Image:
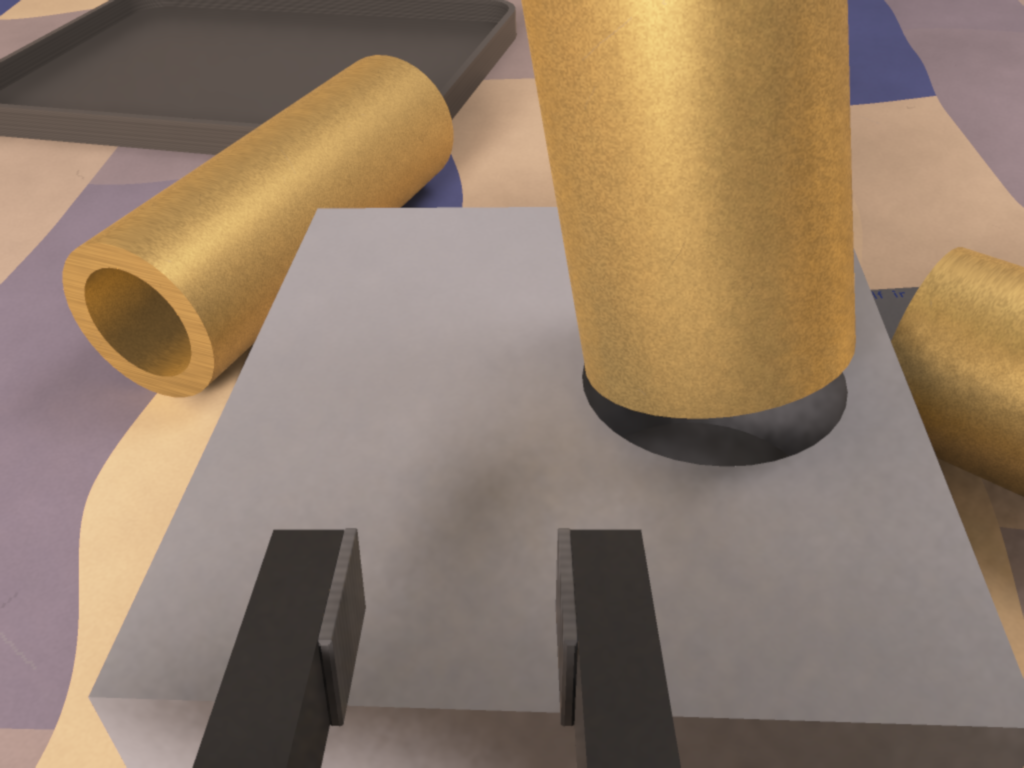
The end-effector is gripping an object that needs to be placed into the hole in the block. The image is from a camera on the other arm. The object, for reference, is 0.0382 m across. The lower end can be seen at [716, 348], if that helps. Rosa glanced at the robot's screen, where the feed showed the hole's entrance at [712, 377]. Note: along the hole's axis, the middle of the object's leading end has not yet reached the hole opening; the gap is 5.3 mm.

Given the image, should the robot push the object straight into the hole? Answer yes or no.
No. Tilt the object's tail end 10 degrees right and 8 degrees closer to the camera, pivoting on its lower end. Then guide it straight in.
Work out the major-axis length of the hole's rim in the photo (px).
265 px
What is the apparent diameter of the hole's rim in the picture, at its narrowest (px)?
160 px
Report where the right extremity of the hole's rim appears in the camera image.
[847, 390]
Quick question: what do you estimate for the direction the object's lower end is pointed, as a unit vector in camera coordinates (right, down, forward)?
[0.18, 0.86, 0.47]
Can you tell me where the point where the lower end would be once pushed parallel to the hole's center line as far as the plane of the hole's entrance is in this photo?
[713, 377]
